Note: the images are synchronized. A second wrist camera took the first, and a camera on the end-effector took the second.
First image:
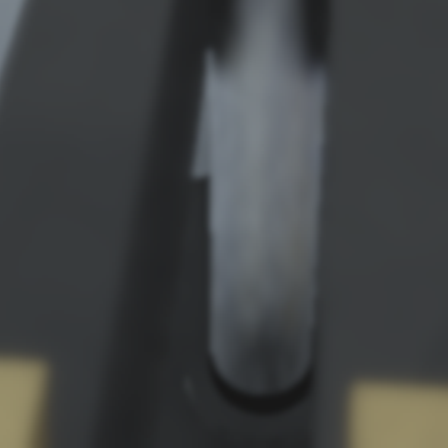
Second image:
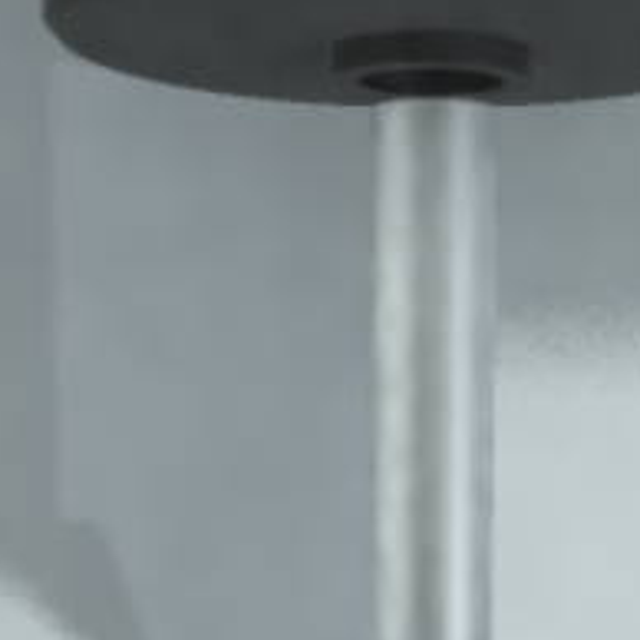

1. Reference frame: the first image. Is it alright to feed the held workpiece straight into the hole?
Yes. It's lined up and straight, so guide it straight in.
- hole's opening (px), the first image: x=263, y=362
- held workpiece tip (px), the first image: x=262, y=348
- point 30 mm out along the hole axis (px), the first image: x=269, y=128
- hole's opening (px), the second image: x=431, y=82
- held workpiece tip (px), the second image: x=433, y=110
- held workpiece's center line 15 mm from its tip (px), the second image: x=432, y=365
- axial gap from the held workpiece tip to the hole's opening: 1.6 mm
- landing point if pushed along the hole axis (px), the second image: x=434, y=83
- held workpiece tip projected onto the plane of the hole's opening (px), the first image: x=262, y=358
